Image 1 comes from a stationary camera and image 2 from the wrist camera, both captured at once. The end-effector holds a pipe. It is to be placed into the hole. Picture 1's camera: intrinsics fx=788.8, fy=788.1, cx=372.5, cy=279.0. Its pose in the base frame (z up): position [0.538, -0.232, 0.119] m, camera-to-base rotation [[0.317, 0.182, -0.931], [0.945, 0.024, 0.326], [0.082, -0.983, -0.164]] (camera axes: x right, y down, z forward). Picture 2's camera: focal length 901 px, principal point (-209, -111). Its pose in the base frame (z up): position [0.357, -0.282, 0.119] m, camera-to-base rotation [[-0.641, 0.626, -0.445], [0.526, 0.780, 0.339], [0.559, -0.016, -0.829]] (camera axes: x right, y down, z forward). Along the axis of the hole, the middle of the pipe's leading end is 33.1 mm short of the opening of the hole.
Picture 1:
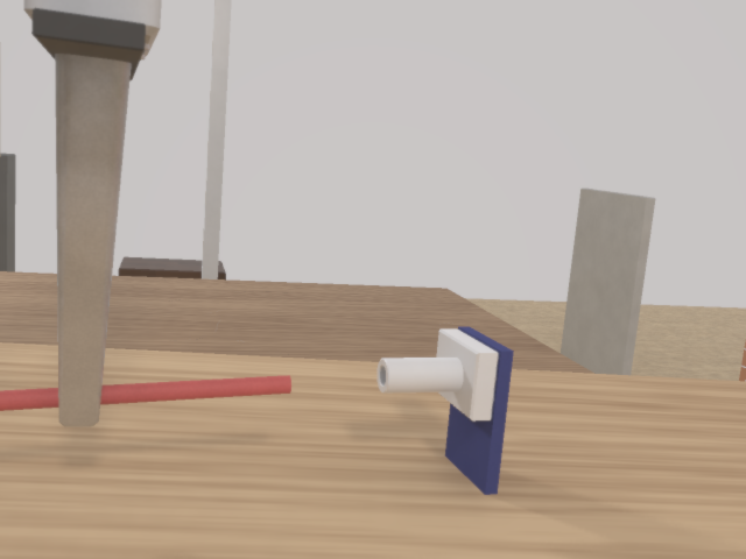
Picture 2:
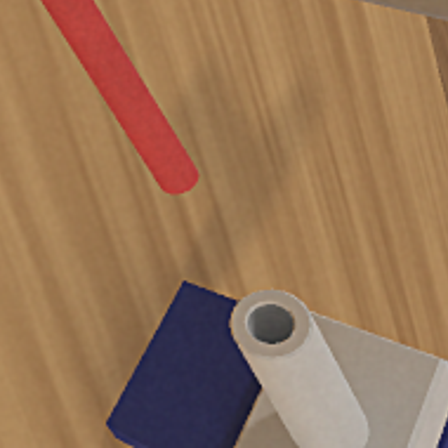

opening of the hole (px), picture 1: (382, 375)
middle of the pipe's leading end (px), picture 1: (289, 384)
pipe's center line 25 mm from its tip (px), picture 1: (215, 388)
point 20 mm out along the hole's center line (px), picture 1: (327, 376)
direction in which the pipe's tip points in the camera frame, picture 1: [0.94, -0.01, 0.34]
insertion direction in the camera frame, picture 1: [0.95, 0.02, 0.33]
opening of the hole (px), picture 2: (269, 322)
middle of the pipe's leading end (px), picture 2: (178, 177)
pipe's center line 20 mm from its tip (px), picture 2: (120, 85)
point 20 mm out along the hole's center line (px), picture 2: (224, 242)
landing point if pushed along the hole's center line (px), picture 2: (255, 313)
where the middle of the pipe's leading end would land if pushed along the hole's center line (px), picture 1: (381, 382)
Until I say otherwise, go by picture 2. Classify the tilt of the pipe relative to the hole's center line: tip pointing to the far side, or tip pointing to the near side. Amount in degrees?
1° to the near side
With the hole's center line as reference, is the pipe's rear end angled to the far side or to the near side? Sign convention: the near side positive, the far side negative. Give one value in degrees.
-1
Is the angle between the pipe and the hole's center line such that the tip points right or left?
right
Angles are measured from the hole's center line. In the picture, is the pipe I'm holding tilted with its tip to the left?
No
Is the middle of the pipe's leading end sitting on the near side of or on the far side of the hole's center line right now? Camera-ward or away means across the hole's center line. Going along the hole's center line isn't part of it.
far side
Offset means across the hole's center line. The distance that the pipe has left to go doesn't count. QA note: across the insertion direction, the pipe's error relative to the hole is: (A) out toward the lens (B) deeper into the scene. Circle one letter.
B
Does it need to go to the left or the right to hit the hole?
right
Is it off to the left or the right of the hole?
left
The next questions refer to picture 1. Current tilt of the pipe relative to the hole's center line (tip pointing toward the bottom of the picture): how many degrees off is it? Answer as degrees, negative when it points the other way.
-2
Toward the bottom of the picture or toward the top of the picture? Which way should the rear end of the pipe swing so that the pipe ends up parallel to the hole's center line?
up
